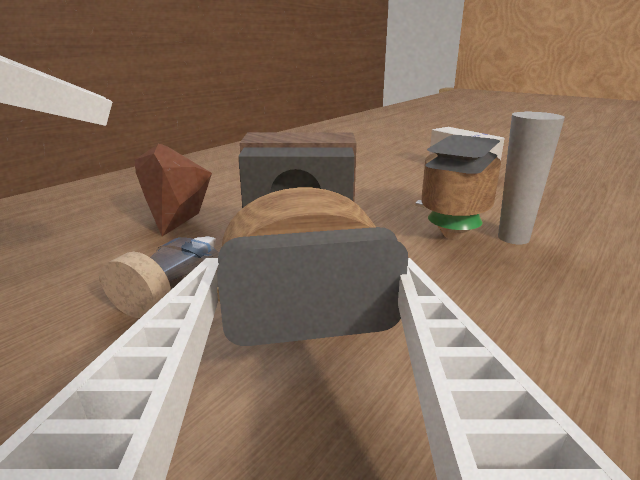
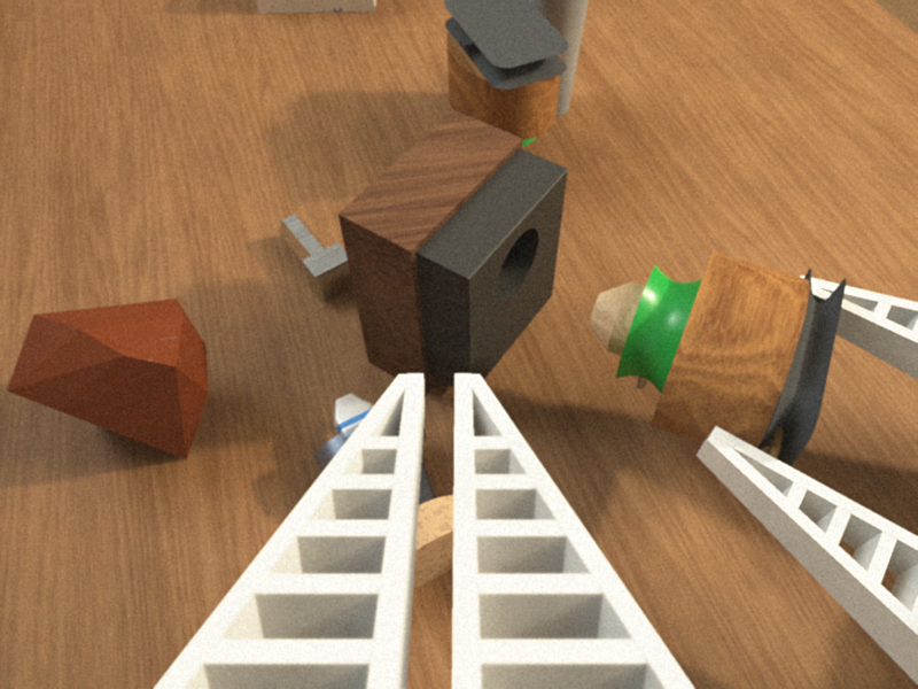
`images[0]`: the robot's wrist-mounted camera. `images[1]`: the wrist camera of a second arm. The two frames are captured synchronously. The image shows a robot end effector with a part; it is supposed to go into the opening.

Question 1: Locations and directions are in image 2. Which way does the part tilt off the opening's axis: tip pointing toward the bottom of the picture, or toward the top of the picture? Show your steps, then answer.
Tip at (595, 309)
50 mm back along its center line: (767, 365)
If it were straight, that would be at (757, 389)
The difference has a component of 26.3 px toward the top of the picture
At about 3.68 px/mm, that's 26.3 / 3.68 = 7.1 mm
Its back end leans asin(7.1 / 50) = 8° that way, so its tip points toward the bottom of the picture
Final answer: down
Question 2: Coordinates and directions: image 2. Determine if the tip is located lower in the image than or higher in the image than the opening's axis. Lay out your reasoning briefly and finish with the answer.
Tip at (595, 309), opening at (517, 265)
Gap along the axis ≈ 27.5 mm
Pushed straight in, it lands at (516, 270)
Its miss has a component of 5.0 px toward the bottom of the picture
Scale that way ≈ 3.27 px/mm
Offset = 5.0 / 3.27 = 1.5 mm
Final answer: lower
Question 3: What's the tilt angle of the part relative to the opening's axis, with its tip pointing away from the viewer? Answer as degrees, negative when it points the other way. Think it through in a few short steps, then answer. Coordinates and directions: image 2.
If it were straight, the part would be seen about 77° from end-on
It's seen about 84° from end-on
Its back end leans 84 - 77 = 7° away from the viewer, so its tip points toward the viewer
Final answer: -7
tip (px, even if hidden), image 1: (291, 219)
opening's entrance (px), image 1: (296, 194)
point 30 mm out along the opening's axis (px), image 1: (292, 217)
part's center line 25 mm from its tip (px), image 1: (299, 243)
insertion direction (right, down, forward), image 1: [0.00, -0.42, 0.91]
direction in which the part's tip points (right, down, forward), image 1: [-0.18, -0.41, 0.90]
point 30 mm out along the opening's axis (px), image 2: (604, 307)
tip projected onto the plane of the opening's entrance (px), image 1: (294, 197)
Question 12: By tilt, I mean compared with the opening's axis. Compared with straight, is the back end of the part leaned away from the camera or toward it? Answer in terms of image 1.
Toward the camera
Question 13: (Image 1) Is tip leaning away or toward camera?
away
